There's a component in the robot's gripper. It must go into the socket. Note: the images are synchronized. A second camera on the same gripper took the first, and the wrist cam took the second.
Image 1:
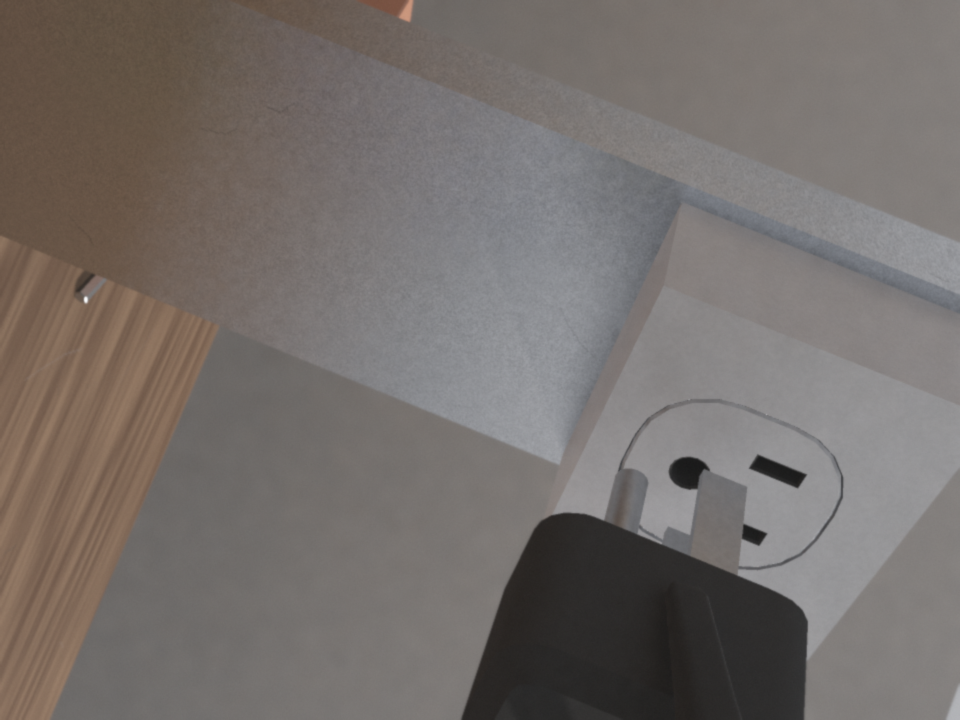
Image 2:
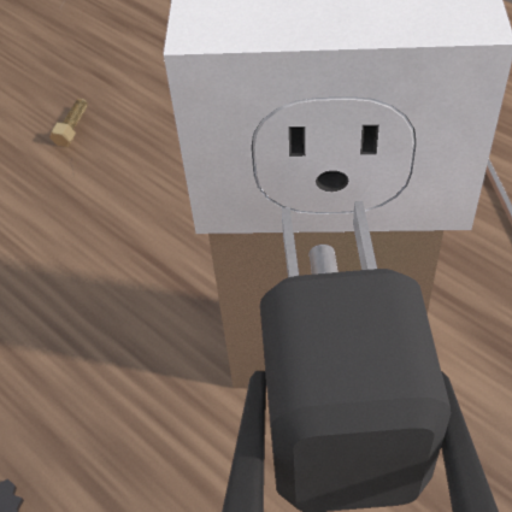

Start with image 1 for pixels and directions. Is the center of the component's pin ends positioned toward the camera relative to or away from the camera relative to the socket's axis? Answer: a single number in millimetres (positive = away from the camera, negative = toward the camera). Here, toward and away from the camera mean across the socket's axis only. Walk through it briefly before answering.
Image 1: leading end at (670, 494), socket at (726, 488)
Image 2: leading end at (321, 231), socket at (332, 160)
Let g be the gap along the axis, d the offset away from image 1's camera, and s the offset to the right in image 1
s ≈ -7.7 mm
In image 1 it looks 1.7 mm out along the axis: 0.62 g + 0.78 d + 0.03 s = 1.7
In image 2 it looks 12.8 mm out along the axis: 0.75 g - 0.18 d - 0.64 s = 12.8
Solving: g = 9.3 mm, d = -4.9 mm
Answer: -4.9
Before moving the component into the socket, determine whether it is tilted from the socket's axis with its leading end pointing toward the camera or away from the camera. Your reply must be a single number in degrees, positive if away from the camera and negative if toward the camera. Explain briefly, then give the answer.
If it were straight, the component would be seen about 39° from end-on
It's seen about 44° from end-on
Its tail end leans 44 - 39 = 5° away from the camera, so its leading end points toward the camera
Answer: -5
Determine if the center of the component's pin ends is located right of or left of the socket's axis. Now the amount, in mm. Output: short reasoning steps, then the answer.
Leading end at (670, 494), socket at (726, 488)
Gap along the axis ≈ 9.4 mm
Pushed straight in, it lands at (676, 454)
Its miss has a component of 53.0 px left
Scale that way ≈ 6.9 px/mm
Offset = 53.0 / 6.9 = 7.7 mm
Answer: left, 7.7 mm
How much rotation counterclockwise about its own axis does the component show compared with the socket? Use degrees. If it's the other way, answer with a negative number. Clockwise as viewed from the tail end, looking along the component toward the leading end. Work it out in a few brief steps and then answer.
Across its leading end, its midline runs from (616, 472) to (725, 516)
Matched to the socket, that would run from (616, 472) to (725, 516)
So it's rolled about 0°
Answer: 0
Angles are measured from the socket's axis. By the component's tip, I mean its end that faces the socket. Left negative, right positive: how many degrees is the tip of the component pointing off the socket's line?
2°
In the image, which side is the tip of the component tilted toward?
Right
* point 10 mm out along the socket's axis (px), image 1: (722, 532)
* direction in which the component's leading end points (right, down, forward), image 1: [0.26, -0.60, 0.76]
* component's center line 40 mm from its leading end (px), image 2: (355, 447)
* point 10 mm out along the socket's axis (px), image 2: (335, 203)
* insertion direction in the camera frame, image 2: [0.04, -0.74, 0.67]
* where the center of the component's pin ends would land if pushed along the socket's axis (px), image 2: (319, 191)
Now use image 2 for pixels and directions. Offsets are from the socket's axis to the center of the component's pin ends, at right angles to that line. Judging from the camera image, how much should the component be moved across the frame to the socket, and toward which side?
2.7 mm toward the right
